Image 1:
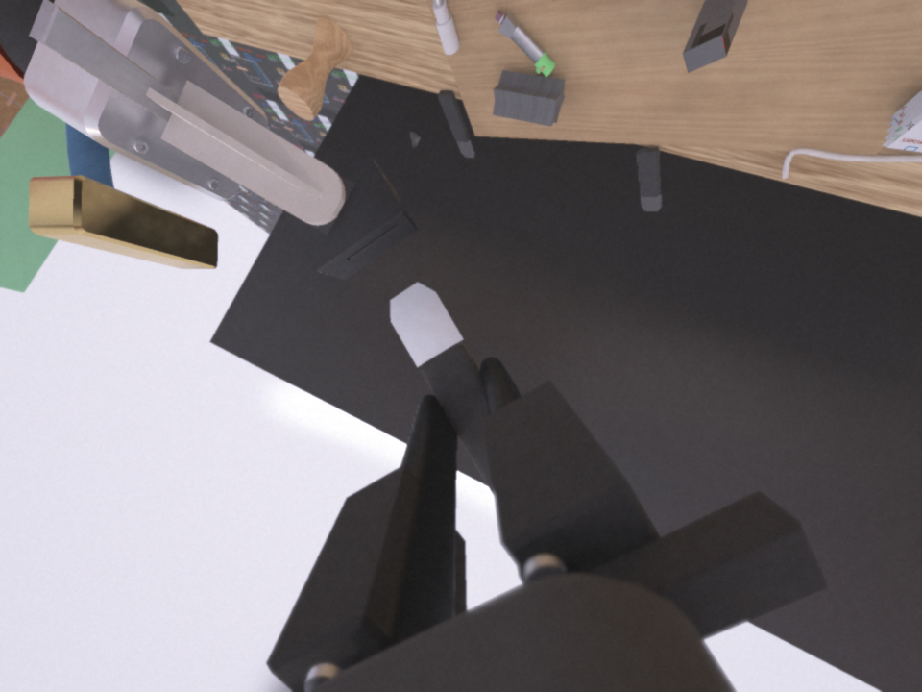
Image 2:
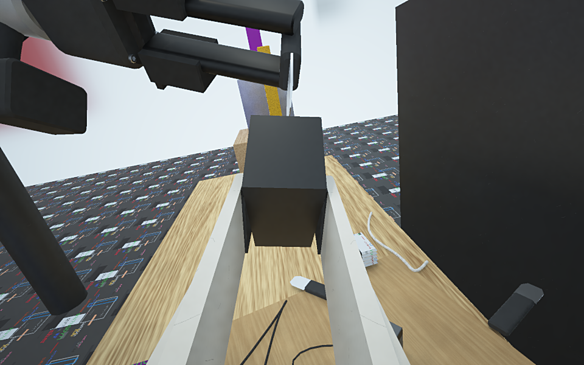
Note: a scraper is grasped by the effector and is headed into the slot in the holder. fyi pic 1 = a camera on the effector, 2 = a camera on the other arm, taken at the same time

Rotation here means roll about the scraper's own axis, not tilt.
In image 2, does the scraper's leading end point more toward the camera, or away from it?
Toward
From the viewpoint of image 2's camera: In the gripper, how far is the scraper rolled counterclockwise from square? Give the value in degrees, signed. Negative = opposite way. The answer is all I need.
-3
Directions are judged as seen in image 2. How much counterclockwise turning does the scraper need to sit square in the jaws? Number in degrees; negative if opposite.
3
